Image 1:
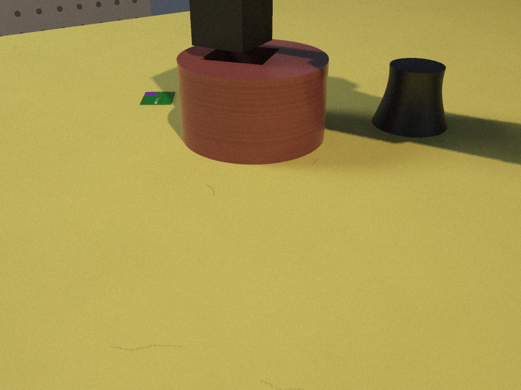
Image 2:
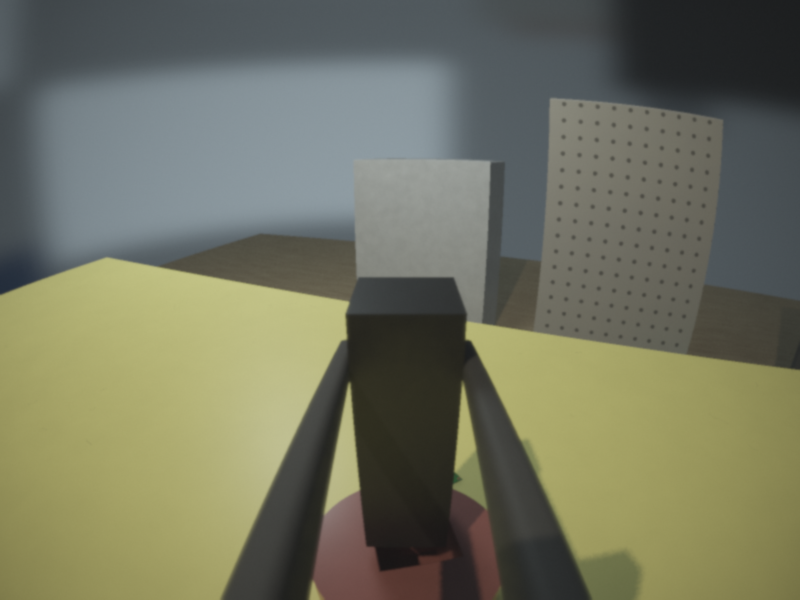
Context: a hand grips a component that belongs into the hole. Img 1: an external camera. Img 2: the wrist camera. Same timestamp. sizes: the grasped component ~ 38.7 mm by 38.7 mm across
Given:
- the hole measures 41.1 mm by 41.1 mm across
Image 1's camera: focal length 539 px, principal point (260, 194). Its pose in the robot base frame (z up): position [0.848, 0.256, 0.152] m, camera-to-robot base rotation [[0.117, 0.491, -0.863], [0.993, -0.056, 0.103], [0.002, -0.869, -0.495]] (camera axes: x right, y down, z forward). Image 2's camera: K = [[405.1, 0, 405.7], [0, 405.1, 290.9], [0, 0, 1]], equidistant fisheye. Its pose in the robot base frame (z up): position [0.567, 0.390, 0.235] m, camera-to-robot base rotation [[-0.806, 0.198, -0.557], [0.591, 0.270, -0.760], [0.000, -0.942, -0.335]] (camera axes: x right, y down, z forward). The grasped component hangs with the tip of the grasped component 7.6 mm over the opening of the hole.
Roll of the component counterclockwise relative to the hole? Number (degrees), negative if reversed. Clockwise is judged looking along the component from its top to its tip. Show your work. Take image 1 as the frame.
Across its tip, its midline runs from (208, 39) to (258, 46)
Matched to the hole, that would run from (205, 40) to (260, 44)
So it's rolled about 12° clockwise
Final answer: -12

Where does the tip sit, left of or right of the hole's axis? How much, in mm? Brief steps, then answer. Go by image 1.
Tip at (232, 42), hole at (241, 53)
Gap along the axis ≈ 7.6 mm
Pushed straight in, it lands at (233, 54)
Its miss has a component of 8.6 px left
Scale that way ≈ 1.49 px/mm
Offset = 8.6 / 1.49 = 5.8 mm
Final answer: left, 5.8 mm

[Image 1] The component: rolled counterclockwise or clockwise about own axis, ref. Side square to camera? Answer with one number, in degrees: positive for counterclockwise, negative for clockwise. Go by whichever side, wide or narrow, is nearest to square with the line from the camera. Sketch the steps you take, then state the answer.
Across its tip, its midline runs from (208, 39) to (258, 46)
Square to the camera, that would run from (203, 42) to (261, 42)
So it's rolled about 32° clockwise
Final answer: -32

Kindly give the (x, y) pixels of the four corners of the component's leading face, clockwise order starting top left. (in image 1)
(191, 45), (224, 33), (272, 40), (242, 53)

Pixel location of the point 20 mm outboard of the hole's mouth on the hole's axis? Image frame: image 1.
(241, 23)

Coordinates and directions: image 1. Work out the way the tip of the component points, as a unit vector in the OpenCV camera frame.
[0.00, 0.87, 0.49]

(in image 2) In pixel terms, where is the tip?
(406, 518)

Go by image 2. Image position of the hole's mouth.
(412, 533)

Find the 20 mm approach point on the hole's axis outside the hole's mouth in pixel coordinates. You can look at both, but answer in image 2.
(413, 510)

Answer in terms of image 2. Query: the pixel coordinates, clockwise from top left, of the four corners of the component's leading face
(371, 491), (441, 491), (446, 546), (366, 546)

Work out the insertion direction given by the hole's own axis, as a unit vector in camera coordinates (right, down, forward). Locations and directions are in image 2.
[0.00, 0.94, 0.33]

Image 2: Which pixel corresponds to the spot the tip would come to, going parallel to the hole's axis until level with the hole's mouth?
(406, 526)

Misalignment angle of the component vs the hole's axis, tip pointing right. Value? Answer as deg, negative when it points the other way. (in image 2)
0
